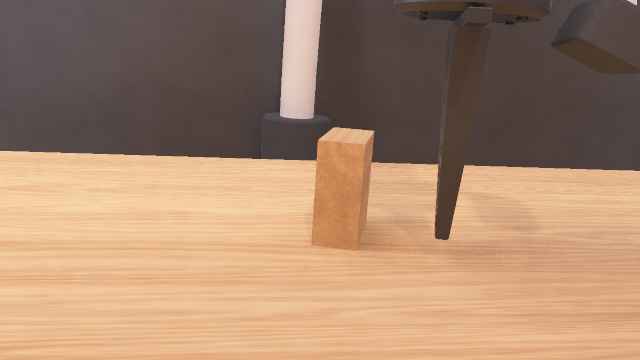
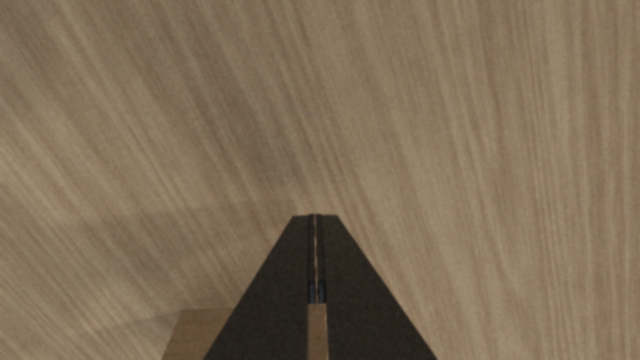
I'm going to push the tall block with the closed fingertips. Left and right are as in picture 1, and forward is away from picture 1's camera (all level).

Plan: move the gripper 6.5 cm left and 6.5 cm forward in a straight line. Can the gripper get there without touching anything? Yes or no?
No
